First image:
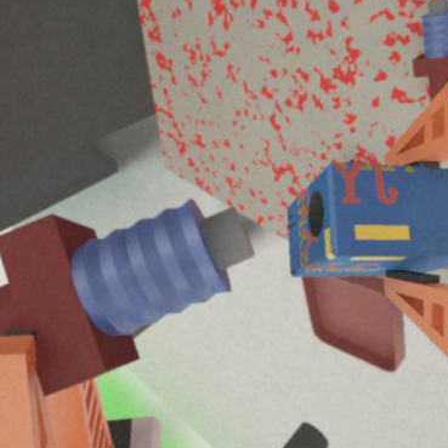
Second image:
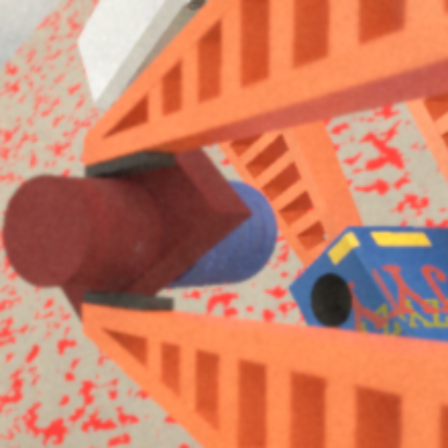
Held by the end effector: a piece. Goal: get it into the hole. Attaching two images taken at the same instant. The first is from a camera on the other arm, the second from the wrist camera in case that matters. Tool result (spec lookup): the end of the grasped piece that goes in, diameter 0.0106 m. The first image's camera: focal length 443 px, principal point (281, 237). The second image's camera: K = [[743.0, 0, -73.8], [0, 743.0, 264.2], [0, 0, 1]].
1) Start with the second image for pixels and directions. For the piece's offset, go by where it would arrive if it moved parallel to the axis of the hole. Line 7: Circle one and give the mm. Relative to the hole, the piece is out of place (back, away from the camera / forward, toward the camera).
Back, away from the camera, 1.2 mm
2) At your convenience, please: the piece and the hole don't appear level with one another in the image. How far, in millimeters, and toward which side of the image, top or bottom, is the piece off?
Toward the top, 13.3 mm
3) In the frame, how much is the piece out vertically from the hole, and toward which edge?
13.3 mm, toward the top edge
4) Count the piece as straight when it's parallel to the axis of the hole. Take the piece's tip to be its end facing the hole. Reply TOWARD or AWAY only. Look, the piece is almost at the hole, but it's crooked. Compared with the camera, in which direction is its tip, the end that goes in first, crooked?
AWAY
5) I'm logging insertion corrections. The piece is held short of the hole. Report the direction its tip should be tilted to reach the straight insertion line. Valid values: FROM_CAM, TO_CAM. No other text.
TO_CAM
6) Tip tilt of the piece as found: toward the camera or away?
As found, the tip is tilted 26° away from the camera.
